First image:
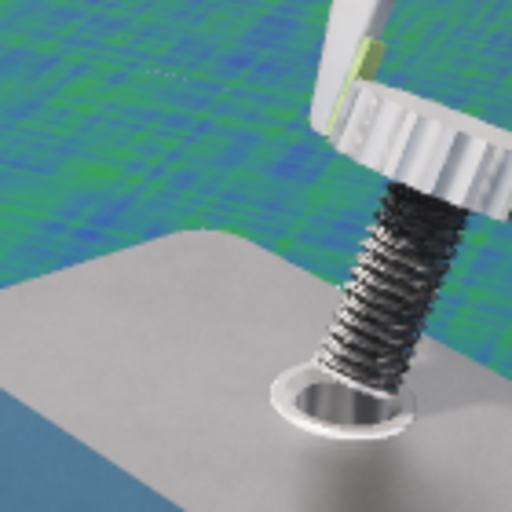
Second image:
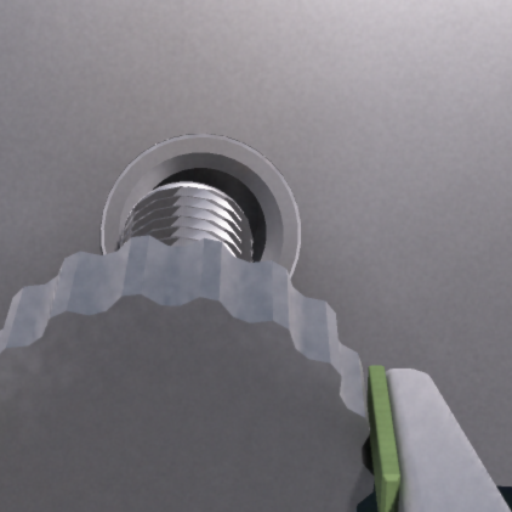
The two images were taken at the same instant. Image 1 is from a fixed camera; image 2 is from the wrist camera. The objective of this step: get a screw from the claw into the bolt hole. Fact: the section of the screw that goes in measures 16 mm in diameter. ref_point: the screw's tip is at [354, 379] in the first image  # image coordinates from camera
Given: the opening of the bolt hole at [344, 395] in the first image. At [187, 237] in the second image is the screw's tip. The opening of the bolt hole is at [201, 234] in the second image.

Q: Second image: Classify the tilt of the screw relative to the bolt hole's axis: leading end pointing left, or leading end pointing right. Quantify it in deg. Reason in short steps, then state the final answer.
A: Leading end at [187, 237]
30 mm back along its center line: [174, 376]
If it were straight, that would be at [185, 271]
The difference has a component of 11.6 px left
At about 9.95 px/mm, that's 11.6 / 9.95 = 1.2 mm
Its rear end leans asin(1.2 / 30) = 2° that way, so its leading end points right
Final answer: Right, 2°
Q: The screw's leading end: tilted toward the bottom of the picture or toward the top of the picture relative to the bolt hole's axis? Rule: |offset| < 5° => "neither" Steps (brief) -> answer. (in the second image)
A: Leading end at [187, 237]
30 mm back along its center line: [174, 376]
If it were straight, that would be at [185, 271]
The difference has a component of 108.6 px toward the bottom of the picture
At about 9.83 px/mm, that's 108.6 / 9.83 = 11.0 mm
Its rear end leans asin(11.0 / 30) = 22° that way, so its leading end points toward the top of the picture
Final answer: Up
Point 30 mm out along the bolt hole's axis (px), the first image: [366, 235]
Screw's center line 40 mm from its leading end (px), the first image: [447, 158]
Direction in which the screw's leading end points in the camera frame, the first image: [-0.35, 0.90, 0.25]
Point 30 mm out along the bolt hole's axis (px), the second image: [201, 266]
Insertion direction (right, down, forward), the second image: [-0.04, -0.12, 0.99]
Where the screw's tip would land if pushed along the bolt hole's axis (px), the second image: [187, 234]
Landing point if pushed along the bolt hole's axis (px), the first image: [352, 399]
